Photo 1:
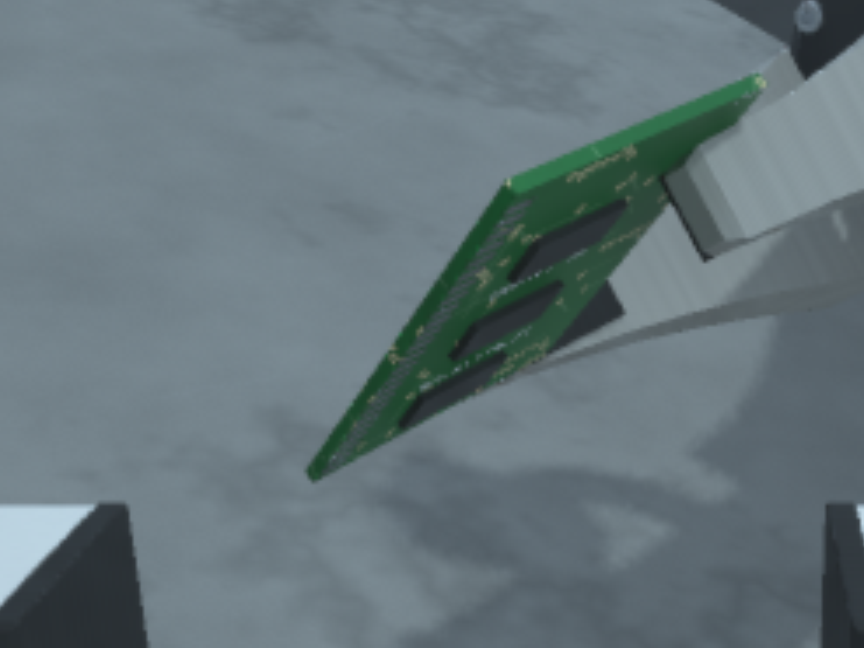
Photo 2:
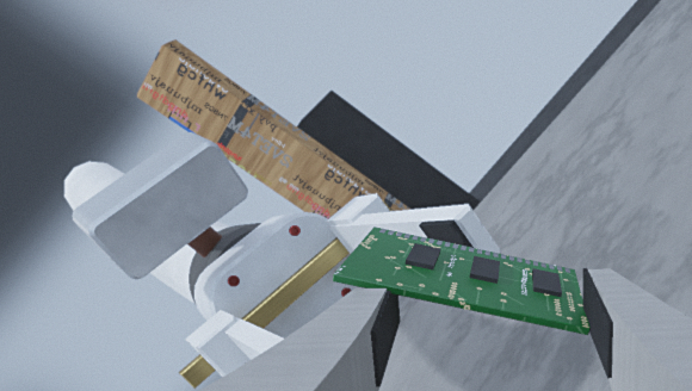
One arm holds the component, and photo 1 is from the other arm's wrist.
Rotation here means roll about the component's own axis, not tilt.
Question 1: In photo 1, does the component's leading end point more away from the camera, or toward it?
toward
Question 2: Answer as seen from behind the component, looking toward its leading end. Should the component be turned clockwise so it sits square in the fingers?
no
